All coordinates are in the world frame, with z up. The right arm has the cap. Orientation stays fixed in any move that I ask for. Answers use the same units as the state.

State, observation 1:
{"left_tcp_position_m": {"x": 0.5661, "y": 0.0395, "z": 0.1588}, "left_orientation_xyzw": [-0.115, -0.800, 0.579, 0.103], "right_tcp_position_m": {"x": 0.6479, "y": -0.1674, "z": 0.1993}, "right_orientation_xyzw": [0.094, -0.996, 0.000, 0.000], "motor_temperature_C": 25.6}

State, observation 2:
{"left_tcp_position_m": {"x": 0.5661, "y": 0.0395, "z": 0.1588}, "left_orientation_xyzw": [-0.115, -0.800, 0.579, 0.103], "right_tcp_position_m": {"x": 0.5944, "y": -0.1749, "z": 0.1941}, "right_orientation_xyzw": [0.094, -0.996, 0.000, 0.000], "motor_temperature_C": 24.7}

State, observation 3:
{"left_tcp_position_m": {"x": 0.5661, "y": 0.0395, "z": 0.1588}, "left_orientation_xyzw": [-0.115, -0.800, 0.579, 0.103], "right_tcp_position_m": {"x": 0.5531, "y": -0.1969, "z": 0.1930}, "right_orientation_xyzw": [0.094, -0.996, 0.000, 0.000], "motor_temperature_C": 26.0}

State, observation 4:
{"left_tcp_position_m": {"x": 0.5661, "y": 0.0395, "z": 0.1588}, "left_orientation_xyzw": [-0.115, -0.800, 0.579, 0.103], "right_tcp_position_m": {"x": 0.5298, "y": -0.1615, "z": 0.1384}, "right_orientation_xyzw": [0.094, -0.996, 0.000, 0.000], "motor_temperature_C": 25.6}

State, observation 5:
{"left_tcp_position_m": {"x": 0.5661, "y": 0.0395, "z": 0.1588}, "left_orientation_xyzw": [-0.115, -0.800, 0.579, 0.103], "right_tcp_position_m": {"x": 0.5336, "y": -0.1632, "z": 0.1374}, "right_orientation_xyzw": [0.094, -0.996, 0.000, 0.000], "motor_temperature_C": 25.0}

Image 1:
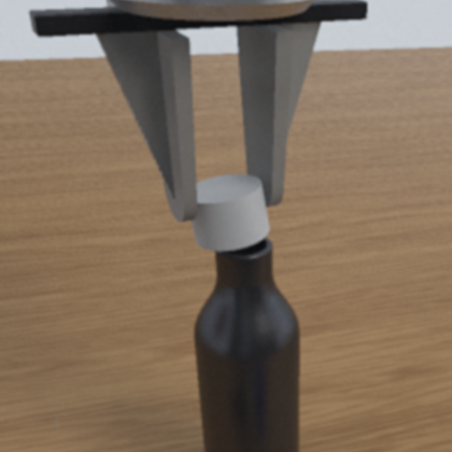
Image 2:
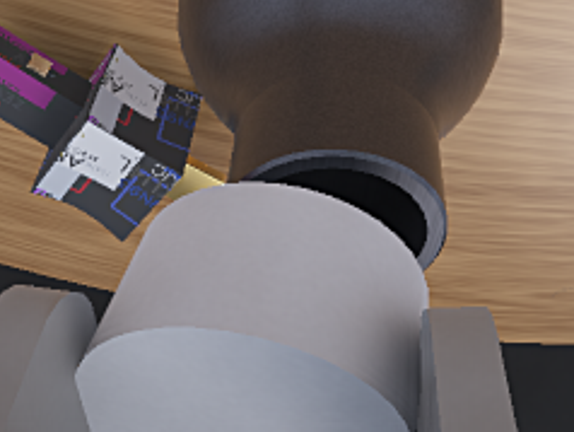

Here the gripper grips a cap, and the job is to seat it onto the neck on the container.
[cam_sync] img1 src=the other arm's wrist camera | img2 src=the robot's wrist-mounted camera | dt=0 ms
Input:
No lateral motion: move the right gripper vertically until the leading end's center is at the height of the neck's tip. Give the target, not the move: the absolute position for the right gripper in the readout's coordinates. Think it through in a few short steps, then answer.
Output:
Now at {"x": 0.5336, "y": -0.1632, "z": 0.1374}
Move by {"x": 0.0000, "y": 0.0000, "z": -0.0057}
x: 0.5336 + 0.0000 = 0.5336
y: -0.1632 + 0.0000 = -0.1632
z: 0.1374 - 0.0057 = 0.1317
So: {"x": 0.5336, "y": -0.1632, "z": 0.1317}
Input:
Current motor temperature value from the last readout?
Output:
25.0 C
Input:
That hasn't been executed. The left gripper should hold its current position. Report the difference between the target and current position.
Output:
{"x": 0.0000, "y": 0.0000, "z": 0.0000}
